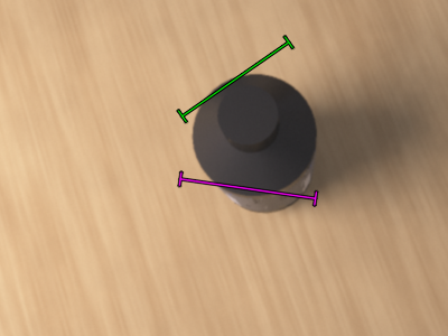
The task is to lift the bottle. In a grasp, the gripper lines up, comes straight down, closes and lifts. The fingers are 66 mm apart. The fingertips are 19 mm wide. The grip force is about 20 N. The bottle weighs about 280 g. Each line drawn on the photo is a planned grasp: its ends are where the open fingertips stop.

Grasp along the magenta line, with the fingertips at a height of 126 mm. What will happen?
The fingers miss it, and close on air.
